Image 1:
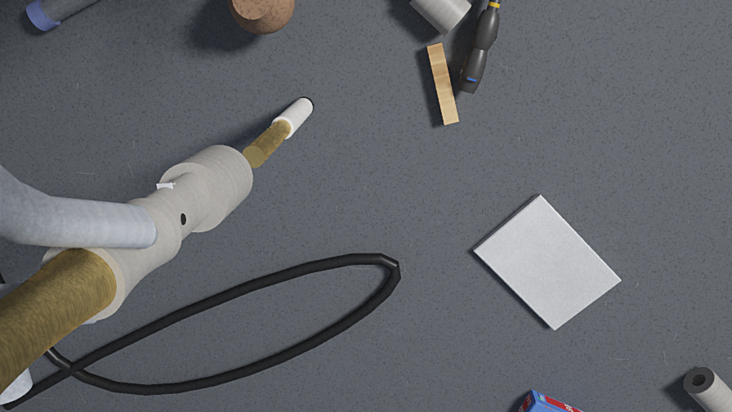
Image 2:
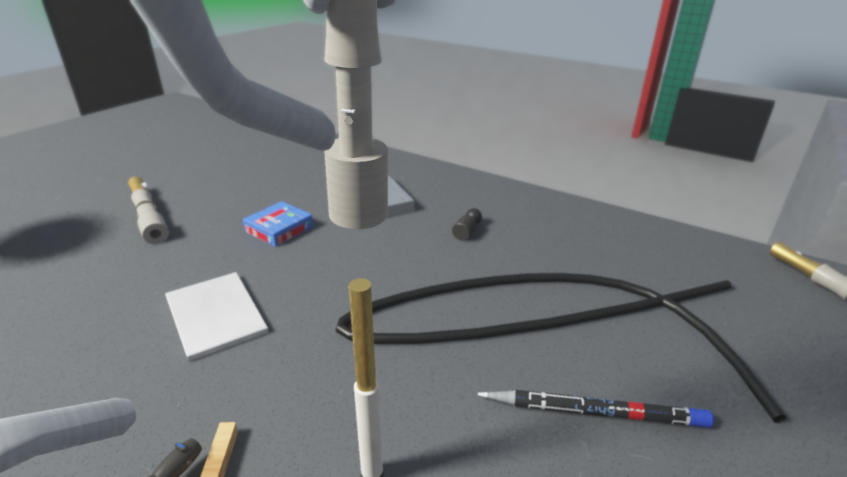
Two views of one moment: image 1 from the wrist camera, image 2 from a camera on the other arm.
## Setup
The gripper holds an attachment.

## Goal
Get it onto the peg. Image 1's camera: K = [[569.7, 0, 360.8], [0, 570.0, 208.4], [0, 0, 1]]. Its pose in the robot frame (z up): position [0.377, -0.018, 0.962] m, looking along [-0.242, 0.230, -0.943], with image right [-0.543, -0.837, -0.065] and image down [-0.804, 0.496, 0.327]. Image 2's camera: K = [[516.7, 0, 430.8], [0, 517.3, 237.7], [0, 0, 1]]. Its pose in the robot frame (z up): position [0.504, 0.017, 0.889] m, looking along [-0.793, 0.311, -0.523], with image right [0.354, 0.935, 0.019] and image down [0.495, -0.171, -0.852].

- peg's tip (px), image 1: [253, 156]
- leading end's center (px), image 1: [222, 175]
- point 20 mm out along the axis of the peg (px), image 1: [236, 173]
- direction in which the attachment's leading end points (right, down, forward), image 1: [0.10, -0.30, 0.95]
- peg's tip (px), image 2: [359, 284]
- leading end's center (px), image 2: [358, 214]
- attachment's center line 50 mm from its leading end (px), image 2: [352, 43]
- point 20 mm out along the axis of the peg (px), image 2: [356, 234]
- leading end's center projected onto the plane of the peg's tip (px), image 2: [363, 288]
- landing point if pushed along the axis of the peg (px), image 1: [247, 152]
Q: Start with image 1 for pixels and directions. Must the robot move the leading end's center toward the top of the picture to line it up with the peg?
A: no
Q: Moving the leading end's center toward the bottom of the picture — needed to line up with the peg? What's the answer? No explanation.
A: yes
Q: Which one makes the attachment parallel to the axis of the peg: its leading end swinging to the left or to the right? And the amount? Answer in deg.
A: left, 2 deg
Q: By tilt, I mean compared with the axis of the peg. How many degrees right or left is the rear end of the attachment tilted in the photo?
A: 2° left.
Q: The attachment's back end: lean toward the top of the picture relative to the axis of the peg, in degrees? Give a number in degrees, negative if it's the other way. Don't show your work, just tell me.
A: 1
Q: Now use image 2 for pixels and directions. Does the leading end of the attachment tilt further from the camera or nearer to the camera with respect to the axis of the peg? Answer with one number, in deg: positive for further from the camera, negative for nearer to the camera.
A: 2
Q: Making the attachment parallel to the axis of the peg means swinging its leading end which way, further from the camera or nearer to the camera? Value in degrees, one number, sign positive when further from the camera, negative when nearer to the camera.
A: -2
